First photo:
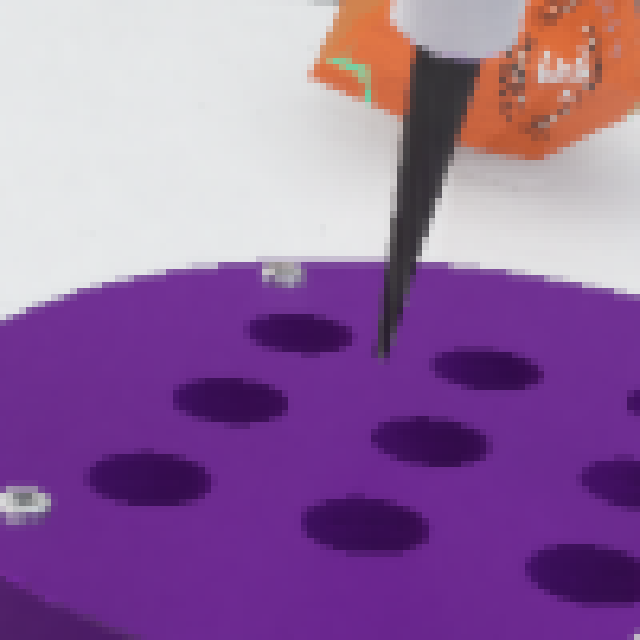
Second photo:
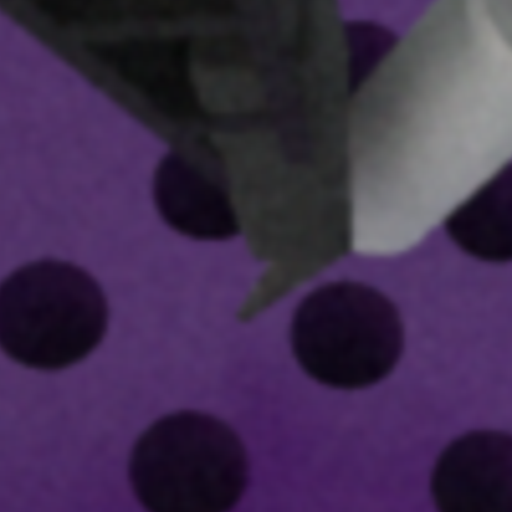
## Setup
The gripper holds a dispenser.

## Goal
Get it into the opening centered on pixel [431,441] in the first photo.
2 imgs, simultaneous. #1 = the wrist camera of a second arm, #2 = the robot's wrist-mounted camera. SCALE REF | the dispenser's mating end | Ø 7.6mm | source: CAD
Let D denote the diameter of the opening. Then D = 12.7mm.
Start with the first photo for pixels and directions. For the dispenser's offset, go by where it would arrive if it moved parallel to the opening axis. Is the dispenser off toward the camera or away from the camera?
away from the camera
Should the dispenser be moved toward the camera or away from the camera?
toward the camera
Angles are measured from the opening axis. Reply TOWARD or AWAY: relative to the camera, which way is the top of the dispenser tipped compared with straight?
TOWARD
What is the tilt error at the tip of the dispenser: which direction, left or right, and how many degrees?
Left, 6°
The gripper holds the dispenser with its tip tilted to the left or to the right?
The tip is tilted to the left.
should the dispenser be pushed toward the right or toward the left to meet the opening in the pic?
toward the right
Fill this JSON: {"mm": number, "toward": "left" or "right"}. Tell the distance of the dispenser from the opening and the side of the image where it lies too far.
{"mm": 6, "toward": "left"}
